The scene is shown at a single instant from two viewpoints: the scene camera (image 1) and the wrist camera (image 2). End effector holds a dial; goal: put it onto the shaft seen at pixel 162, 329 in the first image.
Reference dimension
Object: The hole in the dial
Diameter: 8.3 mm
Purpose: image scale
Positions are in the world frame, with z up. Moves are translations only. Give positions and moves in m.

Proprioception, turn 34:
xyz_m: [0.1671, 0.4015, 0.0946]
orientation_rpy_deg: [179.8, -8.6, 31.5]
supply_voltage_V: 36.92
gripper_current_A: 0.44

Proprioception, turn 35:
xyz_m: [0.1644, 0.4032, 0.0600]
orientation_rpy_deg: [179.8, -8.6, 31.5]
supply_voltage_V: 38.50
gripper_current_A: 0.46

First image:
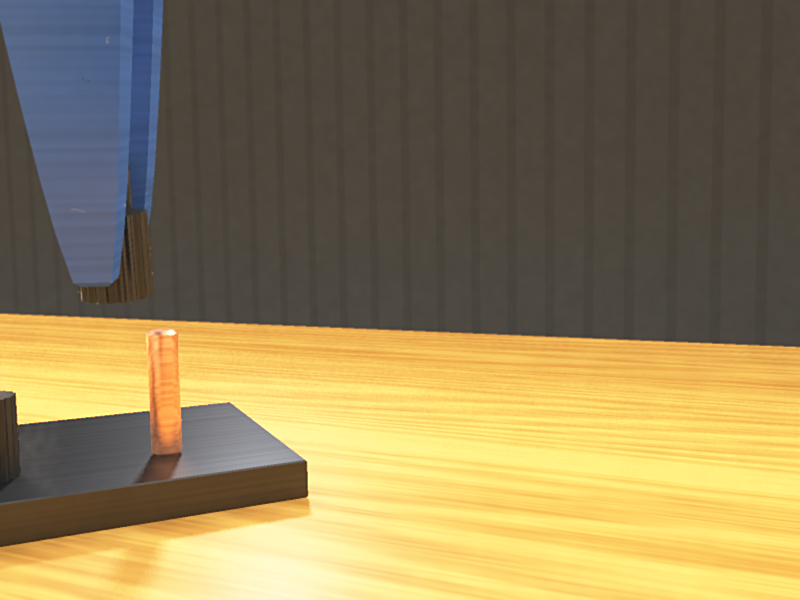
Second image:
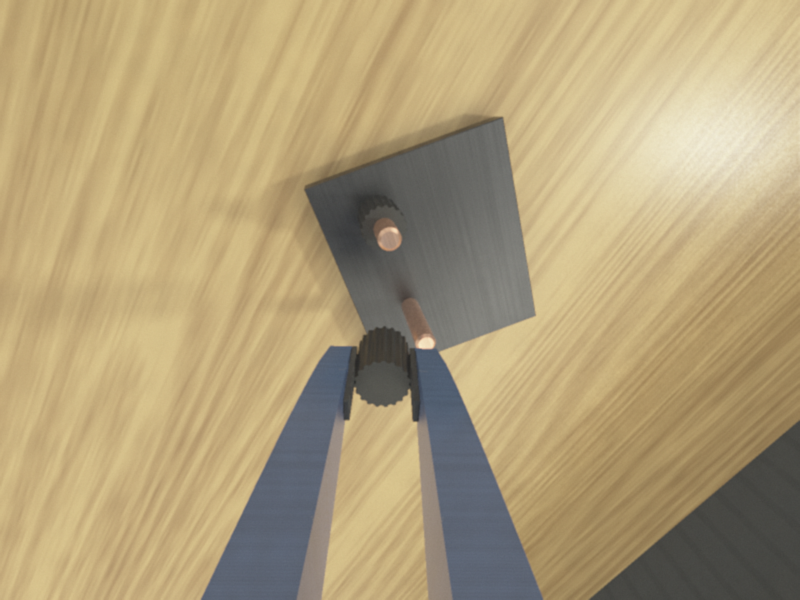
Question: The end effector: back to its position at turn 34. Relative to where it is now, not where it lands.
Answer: [0.0027, -0.0017, 0.0346]
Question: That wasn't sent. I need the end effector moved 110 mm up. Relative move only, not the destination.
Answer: [0.0000, 0.0000, 0.1100]
